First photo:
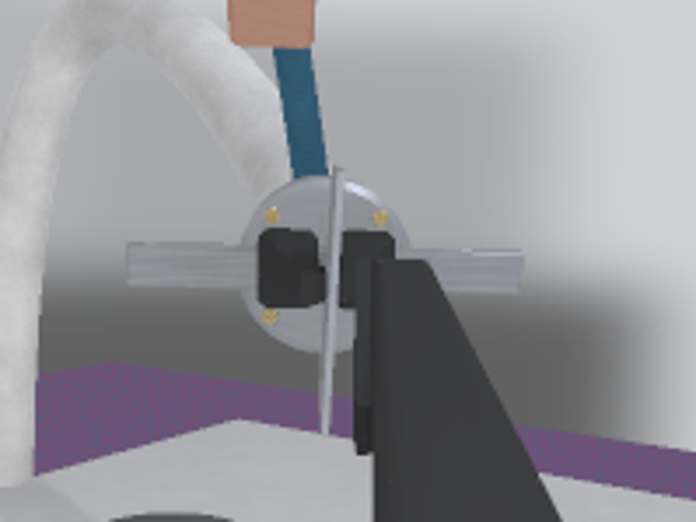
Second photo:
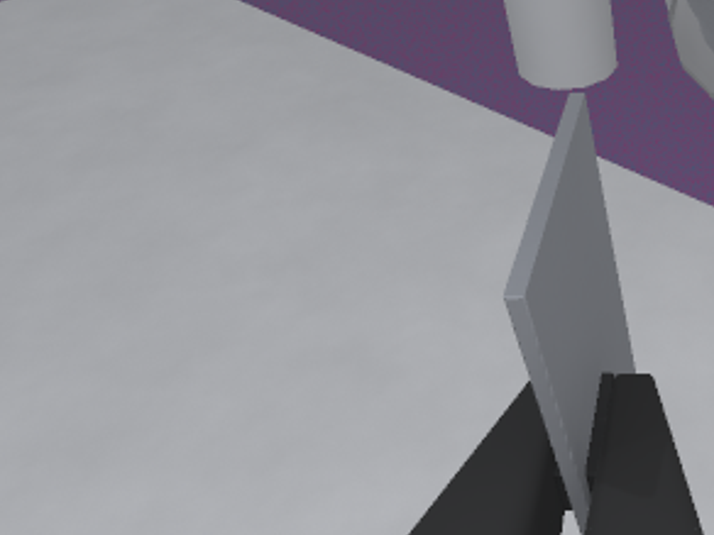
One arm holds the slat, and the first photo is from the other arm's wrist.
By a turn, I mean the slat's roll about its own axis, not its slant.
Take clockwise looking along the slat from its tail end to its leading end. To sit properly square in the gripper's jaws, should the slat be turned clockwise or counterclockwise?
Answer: clockwise
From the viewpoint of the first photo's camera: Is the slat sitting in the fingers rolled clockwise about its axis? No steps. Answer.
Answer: yes
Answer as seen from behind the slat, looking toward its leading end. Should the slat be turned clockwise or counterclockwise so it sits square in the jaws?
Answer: clockwise
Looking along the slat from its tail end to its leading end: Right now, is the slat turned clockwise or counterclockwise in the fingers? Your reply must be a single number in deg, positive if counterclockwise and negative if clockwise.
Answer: 2
